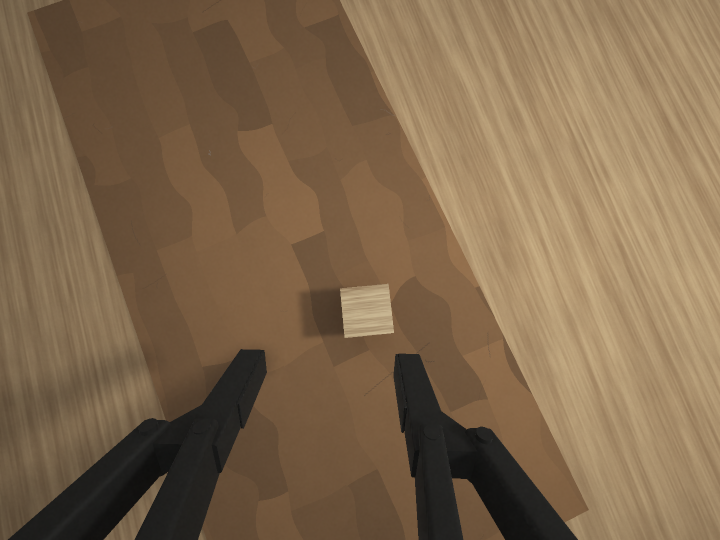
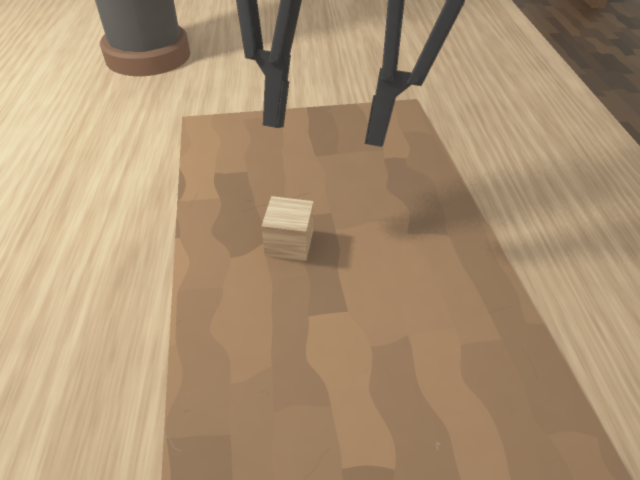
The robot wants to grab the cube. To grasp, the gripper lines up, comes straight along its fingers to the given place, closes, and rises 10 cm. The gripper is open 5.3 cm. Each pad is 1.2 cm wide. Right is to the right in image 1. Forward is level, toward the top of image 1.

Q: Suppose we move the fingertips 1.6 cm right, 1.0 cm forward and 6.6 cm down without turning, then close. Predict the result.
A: It's held firmly, and lifts cleanly.

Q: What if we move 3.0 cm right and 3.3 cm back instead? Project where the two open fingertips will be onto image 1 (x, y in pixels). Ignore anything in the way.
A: [337, 445] and [469, 448]
